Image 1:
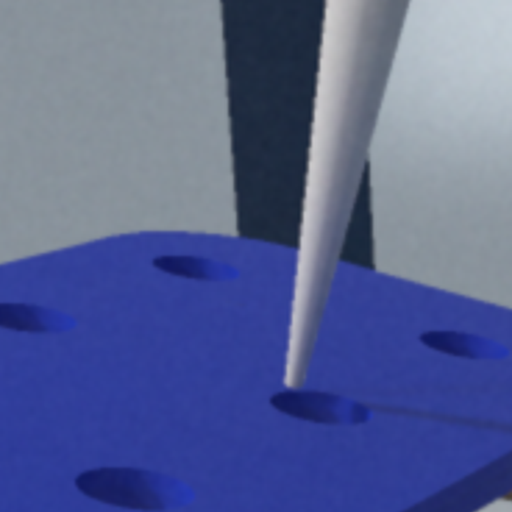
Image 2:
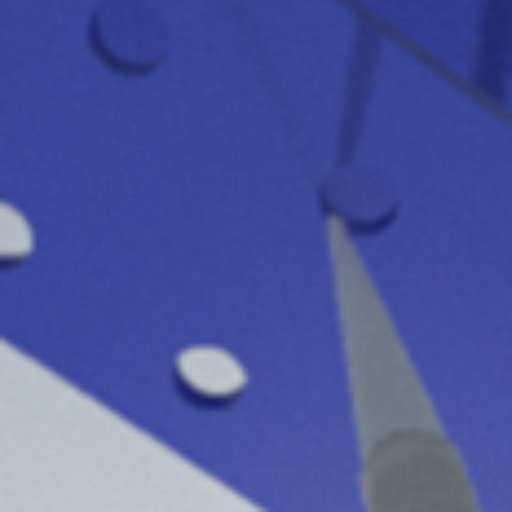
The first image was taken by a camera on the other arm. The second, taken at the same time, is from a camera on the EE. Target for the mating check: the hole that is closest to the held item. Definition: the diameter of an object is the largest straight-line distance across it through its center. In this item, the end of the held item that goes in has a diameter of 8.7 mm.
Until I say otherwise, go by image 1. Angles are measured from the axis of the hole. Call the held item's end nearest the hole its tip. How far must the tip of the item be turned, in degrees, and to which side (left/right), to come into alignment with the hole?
2 degrees, right
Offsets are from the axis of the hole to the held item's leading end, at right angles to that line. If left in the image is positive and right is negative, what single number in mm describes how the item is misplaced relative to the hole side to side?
+3 mm
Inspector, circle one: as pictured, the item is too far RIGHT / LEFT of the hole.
Left
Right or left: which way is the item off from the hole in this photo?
It's off to the left.
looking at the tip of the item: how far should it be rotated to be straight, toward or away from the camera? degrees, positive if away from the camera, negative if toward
-14°
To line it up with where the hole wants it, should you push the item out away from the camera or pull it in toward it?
Pull in
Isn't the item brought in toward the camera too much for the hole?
No
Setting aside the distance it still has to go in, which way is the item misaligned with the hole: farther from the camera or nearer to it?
Farther
